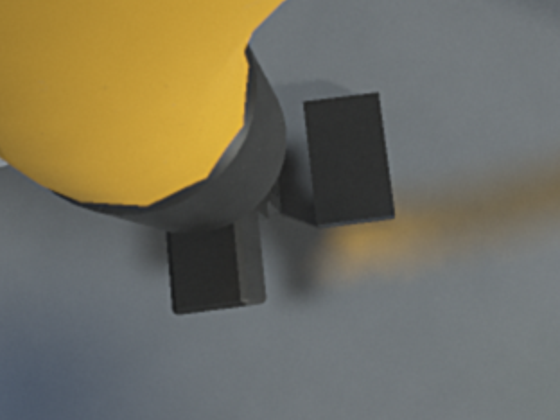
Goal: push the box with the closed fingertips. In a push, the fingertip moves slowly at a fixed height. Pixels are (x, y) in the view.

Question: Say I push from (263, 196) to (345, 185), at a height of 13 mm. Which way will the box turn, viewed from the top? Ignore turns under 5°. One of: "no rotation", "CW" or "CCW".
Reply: CCW
